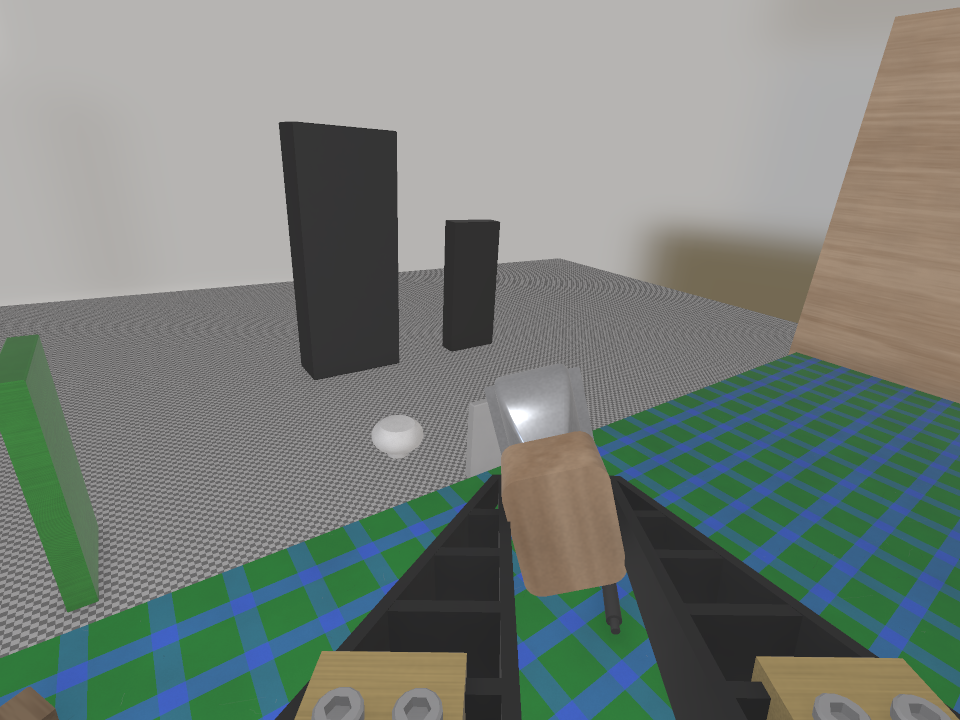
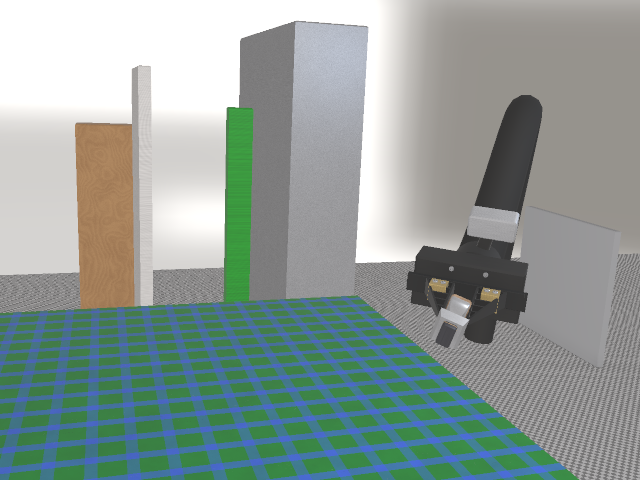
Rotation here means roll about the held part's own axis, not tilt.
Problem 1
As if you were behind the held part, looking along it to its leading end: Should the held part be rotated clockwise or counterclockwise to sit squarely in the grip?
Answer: clockwise
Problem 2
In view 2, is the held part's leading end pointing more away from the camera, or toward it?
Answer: toward
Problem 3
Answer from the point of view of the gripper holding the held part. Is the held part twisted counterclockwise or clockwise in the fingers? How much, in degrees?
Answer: counterclockwise, 14°
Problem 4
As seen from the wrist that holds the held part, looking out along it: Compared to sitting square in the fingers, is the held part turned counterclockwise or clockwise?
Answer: counterclockwise
